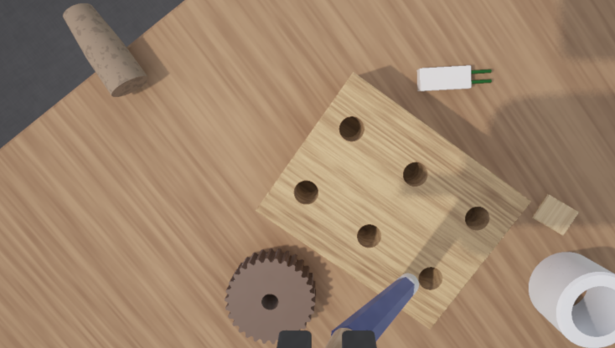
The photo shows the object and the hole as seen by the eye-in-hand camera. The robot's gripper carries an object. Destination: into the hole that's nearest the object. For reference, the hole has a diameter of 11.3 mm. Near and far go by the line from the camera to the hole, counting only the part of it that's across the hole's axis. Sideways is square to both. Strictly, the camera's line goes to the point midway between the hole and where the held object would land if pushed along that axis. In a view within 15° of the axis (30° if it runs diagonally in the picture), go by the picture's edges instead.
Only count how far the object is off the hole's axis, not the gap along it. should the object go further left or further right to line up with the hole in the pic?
further right
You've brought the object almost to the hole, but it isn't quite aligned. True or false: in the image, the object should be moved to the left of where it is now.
False
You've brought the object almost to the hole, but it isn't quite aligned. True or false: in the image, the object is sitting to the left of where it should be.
True
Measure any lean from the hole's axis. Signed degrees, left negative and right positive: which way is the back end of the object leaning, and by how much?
-12°
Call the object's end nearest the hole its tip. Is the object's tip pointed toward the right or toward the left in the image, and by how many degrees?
Toward the right, 12°
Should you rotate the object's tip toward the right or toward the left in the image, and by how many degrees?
Toward the left, 12°
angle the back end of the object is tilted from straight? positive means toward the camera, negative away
+25°
